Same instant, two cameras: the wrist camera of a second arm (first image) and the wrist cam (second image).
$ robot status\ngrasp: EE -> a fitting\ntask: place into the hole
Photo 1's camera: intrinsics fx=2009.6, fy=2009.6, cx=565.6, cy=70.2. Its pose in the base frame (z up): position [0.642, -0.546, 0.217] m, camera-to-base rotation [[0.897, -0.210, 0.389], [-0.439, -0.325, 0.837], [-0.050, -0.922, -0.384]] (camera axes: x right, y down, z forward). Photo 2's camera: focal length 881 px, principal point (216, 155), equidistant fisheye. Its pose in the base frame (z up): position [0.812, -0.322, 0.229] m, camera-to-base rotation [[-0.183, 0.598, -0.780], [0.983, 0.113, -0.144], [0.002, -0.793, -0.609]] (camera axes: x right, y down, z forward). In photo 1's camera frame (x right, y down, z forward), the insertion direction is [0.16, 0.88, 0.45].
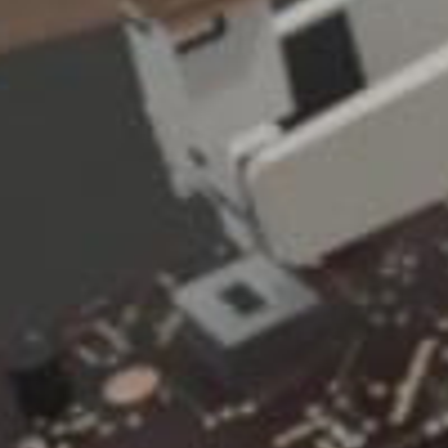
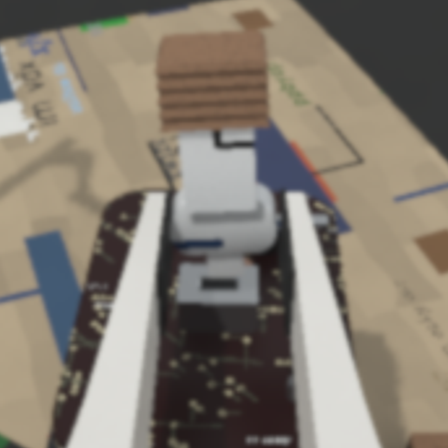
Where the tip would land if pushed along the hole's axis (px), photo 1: (263, 279)
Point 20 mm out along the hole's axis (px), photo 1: (203, 148)
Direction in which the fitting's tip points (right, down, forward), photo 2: [0.06, 0.87, 0.49]
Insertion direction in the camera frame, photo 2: [-0.01, 0.87, 0.50]
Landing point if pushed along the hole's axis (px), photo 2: (226, 294)
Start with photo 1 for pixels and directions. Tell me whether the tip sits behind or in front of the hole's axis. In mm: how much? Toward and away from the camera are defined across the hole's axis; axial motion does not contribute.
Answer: 3 mm behind
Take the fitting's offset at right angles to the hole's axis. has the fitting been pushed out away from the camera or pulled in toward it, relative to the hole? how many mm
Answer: pushed out away from the camera, 3 mm
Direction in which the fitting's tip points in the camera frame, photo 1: [0.12, 0.86, 0.50]
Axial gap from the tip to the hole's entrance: 5 mm
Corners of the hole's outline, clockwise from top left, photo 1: (217, 292), (245, 278), (272, 301), (244, 315)
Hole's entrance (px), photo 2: (218, 283)
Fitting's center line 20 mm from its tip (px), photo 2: (220, 182)
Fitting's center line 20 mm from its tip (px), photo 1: (217, 95)
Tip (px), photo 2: (226, 272)
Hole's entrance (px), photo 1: (244, 297)
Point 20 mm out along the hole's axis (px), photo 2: (219, 197)
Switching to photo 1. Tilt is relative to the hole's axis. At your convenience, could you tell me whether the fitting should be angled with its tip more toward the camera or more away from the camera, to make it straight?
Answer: Toward
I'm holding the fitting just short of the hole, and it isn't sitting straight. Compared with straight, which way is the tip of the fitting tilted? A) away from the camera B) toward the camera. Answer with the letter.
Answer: A
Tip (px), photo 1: (252, 241)
